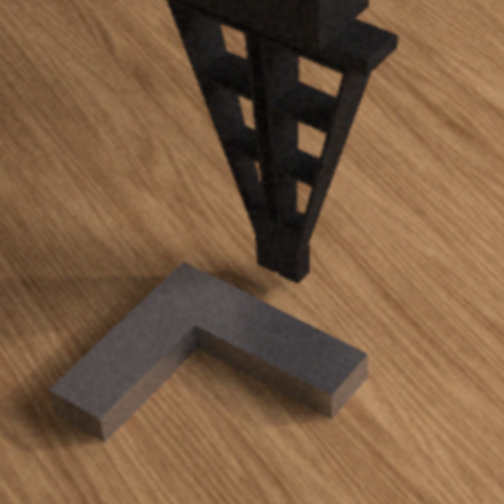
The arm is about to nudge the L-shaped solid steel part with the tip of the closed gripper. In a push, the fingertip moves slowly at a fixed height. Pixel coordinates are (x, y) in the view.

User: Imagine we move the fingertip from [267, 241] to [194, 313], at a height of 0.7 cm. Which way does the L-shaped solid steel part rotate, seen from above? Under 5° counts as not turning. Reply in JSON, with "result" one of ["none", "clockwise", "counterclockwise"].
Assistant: {"result": "counterclockwise"}
